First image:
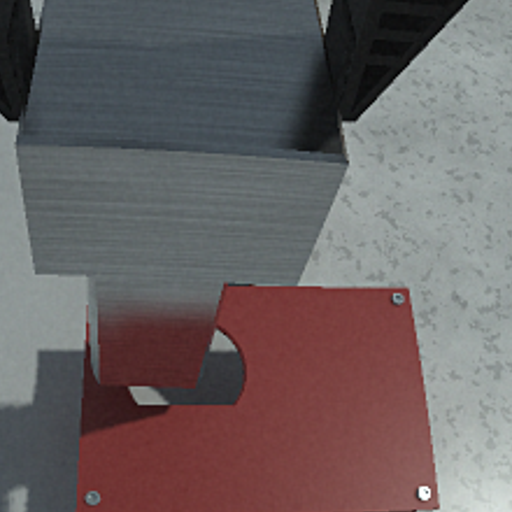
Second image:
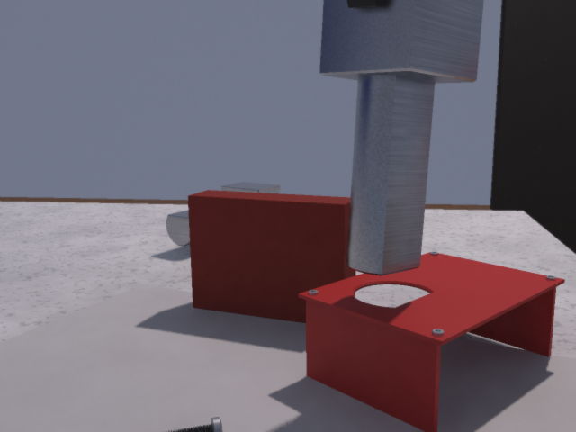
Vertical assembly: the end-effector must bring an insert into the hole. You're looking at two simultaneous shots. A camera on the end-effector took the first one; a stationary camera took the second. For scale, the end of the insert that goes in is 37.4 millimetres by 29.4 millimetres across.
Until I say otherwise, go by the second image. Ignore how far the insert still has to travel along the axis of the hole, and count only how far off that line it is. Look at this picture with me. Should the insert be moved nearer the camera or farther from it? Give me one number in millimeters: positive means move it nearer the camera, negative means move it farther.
-11.8 mm
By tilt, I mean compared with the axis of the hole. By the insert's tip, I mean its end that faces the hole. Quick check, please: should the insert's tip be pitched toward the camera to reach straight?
No
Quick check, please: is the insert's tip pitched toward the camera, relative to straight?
Yes
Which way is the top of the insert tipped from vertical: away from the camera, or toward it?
away
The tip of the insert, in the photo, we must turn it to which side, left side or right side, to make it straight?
right
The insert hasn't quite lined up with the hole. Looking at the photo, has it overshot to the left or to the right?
It has overshot to the left.
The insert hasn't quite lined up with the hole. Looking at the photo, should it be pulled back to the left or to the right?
It should be pulled back to the right.
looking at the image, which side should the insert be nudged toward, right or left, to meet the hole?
right
